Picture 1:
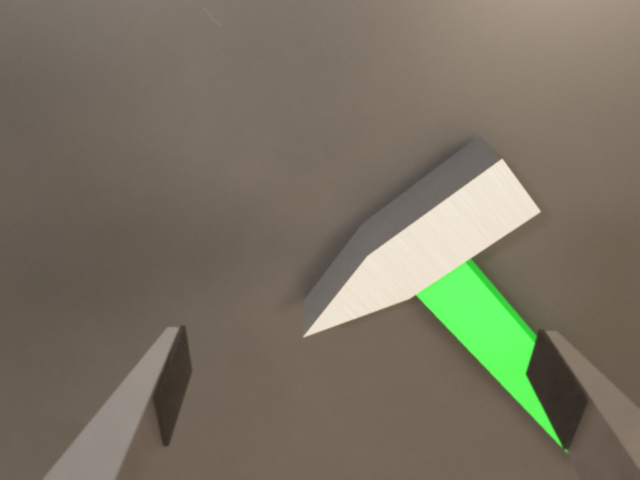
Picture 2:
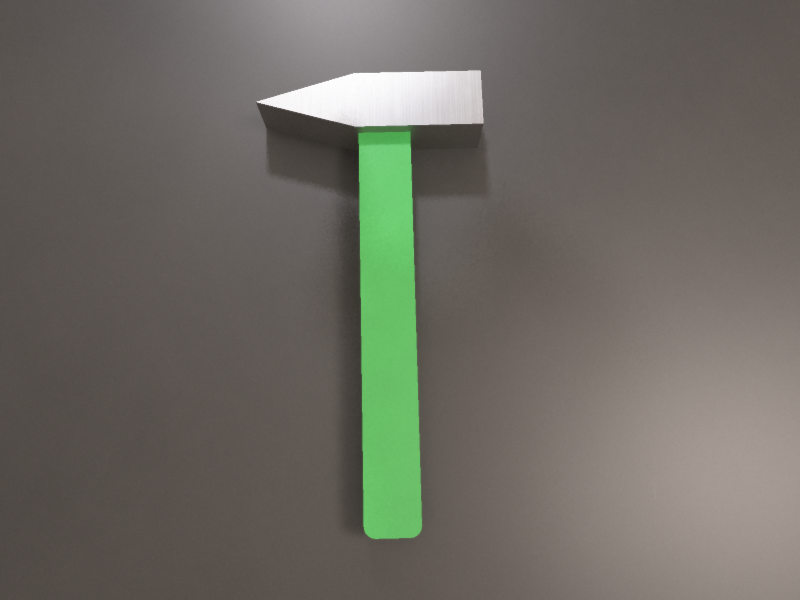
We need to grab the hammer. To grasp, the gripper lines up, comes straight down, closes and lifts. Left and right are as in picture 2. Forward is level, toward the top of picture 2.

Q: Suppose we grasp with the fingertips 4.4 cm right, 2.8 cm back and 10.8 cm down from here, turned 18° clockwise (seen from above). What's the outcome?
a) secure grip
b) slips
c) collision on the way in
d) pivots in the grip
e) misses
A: b
